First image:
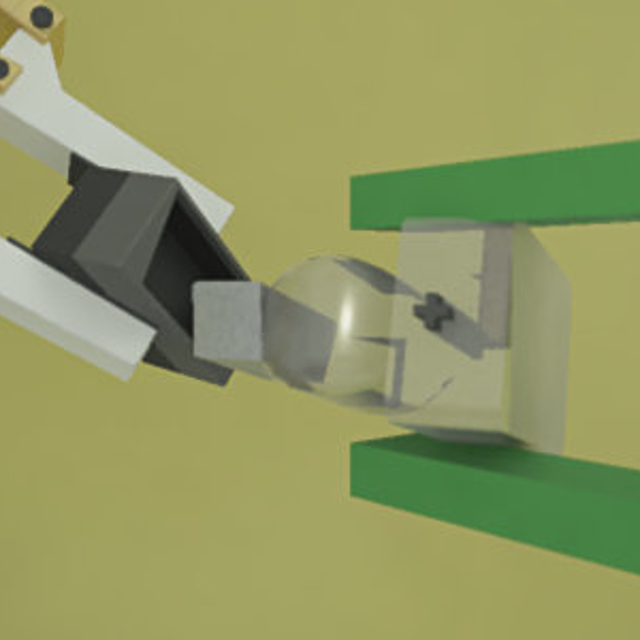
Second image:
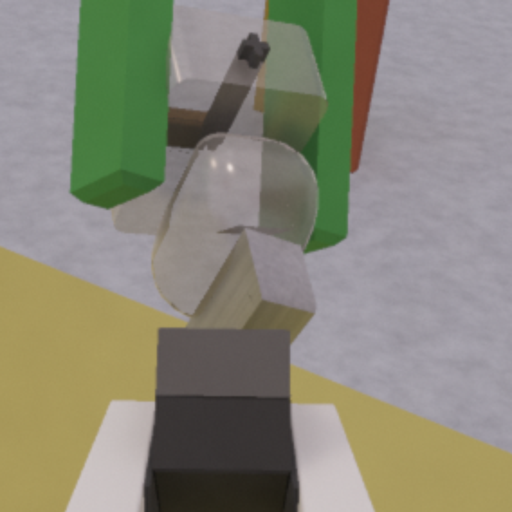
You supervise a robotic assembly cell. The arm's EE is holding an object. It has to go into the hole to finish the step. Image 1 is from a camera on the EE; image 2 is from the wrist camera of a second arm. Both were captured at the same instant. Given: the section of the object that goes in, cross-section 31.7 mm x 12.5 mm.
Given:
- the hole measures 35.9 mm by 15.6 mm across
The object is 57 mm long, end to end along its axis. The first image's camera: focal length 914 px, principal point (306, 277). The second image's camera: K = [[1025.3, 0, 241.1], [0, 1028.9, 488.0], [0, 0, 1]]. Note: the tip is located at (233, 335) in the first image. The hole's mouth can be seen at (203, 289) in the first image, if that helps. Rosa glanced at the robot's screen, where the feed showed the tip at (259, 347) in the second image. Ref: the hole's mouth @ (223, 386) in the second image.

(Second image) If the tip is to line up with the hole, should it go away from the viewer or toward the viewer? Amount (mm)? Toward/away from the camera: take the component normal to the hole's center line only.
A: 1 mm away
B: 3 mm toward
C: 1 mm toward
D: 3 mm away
B
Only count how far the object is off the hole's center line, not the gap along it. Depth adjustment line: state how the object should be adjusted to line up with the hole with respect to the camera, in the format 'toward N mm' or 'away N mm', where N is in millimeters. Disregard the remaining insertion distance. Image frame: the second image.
toward 3 mm
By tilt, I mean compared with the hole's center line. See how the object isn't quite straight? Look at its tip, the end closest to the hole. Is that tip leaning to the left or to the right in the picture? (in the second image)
Right
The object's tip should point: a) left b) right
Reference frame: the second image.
a
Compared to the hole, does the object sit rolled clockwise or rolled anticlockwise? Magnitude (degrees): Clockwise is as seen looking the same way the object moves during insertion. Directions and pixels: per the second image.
anticlockwise, 21 degrees
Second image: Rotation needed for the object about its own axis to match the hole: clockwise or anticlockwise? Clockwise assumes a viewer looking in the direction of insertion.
clockwise
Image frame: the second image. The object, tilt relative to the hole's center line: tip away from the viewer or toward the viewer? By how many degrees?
toward, 1 degree
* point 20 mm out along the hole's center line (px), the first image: (286, 308)
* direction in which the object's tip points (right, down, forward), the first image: [-0.89, 0.00, 0.46]
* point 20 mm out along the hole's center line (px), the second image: (224, 286)
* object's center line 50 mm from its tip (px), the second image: (205, 127)
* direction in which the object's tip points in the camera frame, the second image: [0.21, 0.91, -0.35]
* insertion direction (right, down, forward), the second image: [-0.01, 0.94, -0.35]
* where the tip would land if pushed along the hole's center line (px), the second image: (259, 395)
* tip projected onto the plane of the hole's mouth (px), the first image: (194, 325)
